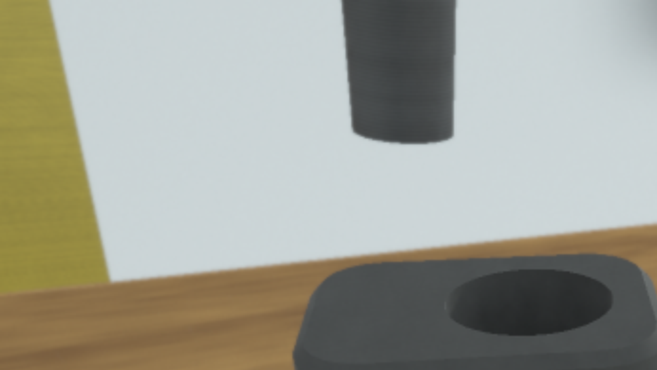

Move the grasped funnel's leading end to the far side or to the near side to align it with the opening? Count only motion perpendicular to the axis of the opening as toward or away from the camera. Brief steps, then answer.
Tip at [403, 131], opening at [529, 300]
Gap along the axis ≈ 15.5 mm
Pushed straight in, it lands at [422, 277]
Its miss has a component of 29.5 px to the far side
Scale that way ≈ 3.61 px/mm
Offset = 29.5 / 3.61 = 8.2 mm
=> near side

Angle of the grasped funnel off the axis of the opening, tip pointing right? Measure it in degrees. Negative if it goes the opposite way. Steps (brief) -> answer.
Tip at [403, 131]
10 mm back along its center line: [400, 25]
If it were straight, that would be at [389, 25]
The difference has a component of 10.3 px right
At about 10.65 px/mm, that's 10.3 / 10.65 = 1.0 mm
Its rear end leans asin(1.0 / 10) = 6° that way, so its tip points left
=> -6

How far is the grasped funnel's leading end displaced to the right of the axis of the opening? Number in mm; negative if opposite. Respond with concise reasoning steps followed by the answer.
Tip at [403, 131], opening at [529, 300]
Gap along the axis ≈ 15.5 mm
Pushed straight in, it lands at [422, 277]
Its miss has a component of 104.6 px left
Scale that way ≈ 9.52 px/mm
Offset = 104.6 / 9.52 = 11.0 mm
=> -11.0

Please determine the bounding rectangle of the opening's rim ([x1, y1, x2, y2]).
[444, 269, 613, 335]
